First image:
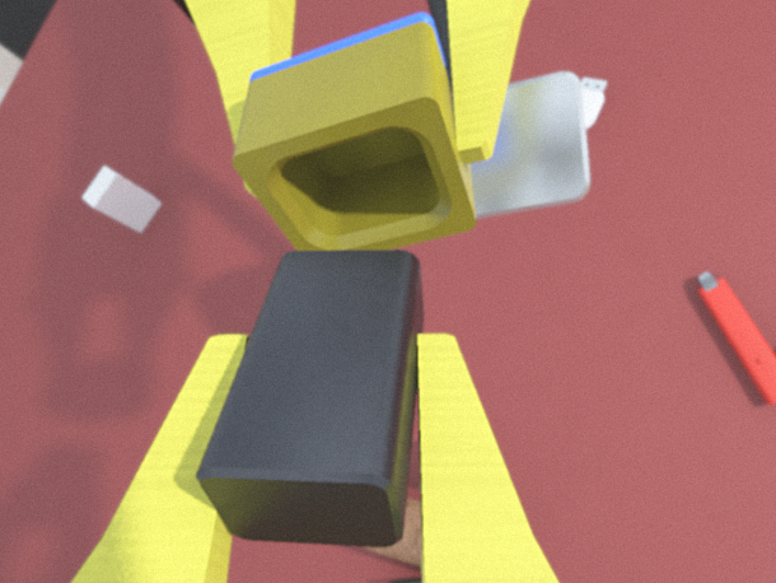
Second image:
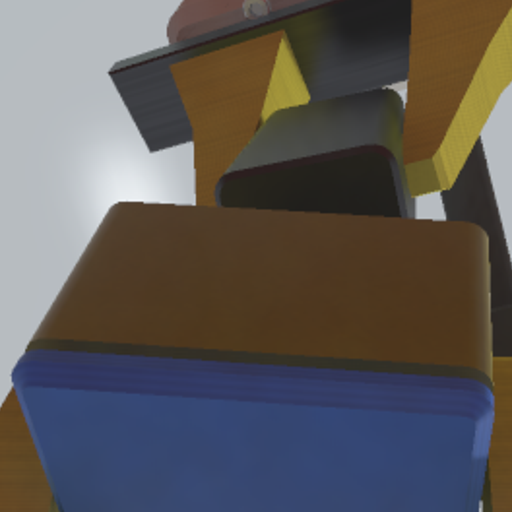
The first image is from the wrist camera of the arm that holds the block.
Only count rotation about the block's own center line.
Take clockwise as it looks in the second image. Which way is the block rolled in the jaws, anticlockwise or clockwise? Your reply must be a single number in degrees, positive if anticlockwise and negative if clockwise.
-5
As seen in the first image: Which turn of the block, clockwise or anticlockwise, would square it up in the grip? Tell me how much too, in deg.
5 degrees clockwise
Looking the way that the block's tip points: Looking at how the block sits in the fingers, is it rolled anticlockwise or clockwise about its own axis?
anticlockwise
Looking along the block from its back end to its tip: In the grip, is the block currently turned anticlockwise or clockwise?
anticlockwise
